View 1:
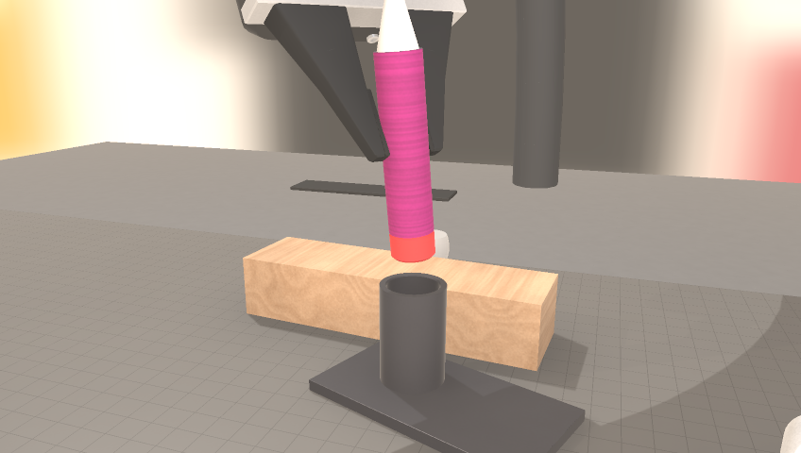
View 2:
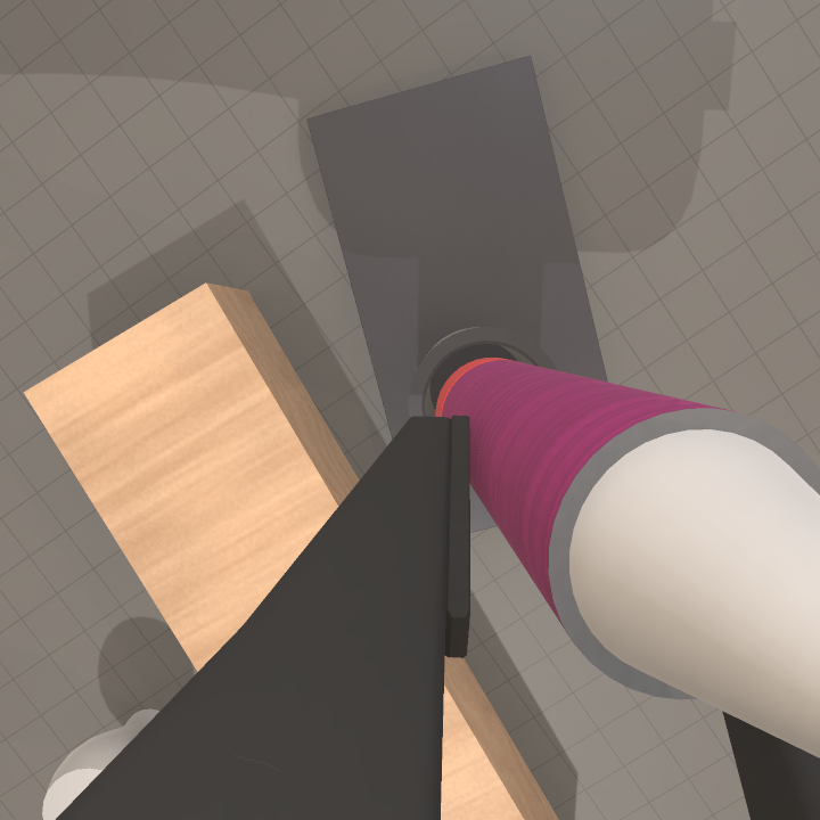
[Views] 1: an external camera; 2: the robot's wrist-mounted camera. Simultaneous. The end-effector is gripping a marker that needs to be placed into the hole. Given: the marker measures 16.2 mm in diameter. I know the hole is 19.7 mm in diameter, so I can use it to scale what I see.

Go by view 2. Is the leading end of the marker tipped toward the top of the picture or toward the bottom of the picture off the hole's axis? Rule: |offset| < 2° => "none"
none
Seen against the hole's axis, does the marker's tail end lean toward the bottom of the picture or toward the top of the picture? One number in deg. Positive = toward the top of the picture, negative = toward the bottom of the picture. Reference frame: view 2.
0
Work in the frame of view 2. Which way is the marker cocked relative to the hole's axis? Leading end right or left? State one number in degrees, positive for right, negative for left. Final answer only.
-6
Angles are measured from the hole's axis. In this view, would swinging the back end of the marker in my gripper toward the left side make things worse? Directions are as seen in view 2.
No
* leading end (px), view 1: (413, 255)
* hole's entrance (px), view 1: (413, 284)
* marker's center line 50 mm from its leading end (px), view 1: (403, 118)
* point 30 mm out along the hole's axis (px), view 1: (413, 205)
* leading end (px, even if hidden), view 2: (490, 413)
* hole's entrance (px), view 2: (486, 405)
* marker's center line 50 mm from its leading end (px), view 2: (584, 478)
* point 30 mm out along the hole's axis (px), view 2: (499, 429)
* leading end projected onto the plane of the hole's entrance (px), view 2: (486, 405)
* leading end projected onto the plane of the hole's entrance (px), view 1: (413, 284)
